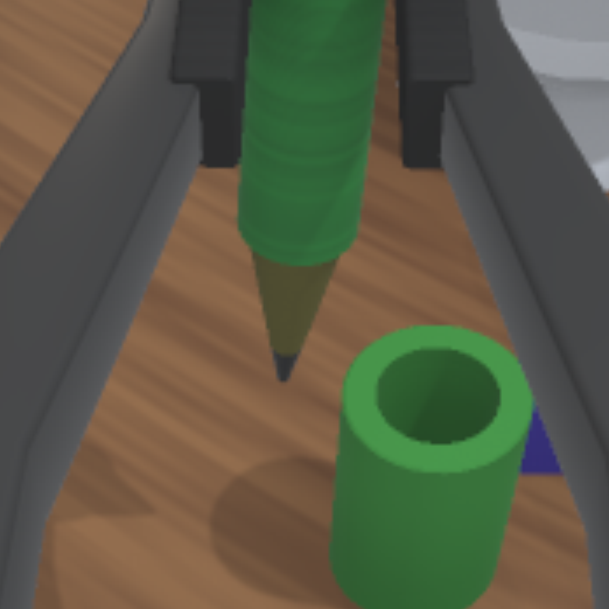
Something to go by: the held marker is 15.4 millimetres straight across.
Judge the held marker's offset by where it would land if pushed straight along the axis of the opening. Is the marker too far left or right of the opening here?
left

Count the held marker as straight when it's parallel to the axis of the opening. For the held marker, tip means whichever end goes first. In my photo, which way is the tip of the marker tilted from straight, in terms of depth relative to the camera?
Toward the camera

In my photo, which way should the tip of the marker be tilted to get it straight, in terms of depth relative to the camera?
Away from the camera

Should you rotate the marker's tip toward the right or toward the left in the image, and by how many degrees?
Toward the right, 2°

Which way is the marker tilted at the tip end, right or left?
Left
